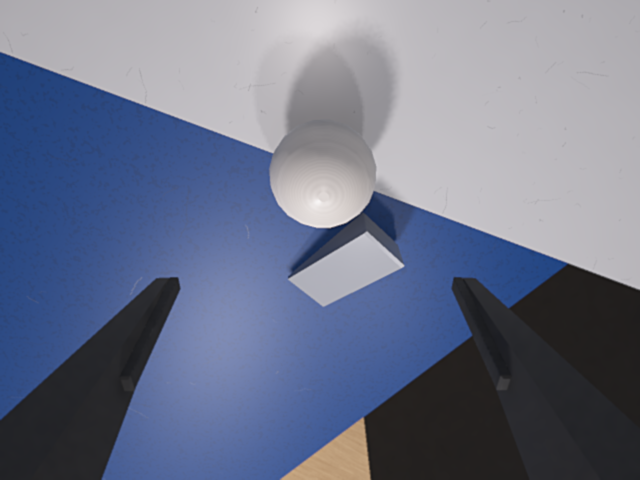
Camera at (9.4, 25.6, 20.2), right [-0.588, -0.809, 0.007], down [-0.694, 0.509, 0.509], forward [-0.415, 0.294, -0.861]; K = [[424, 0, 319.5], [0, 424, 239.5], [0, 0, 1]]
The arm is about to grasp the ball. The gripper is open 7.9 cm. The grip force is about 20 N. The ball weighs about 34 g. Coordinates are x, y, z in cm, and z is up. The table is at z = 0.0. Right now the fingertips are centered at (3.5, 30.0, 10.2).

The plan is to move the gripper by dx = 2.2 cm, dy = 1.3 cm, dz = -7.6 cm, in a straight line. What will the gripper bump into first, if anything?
The ball

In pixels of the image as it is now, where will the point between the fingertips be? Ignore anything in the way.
(261, 159)

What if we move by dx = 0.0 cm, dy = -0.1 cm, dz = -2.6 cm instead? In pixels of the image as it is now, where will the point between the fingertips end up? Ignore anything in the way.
(318, 236)
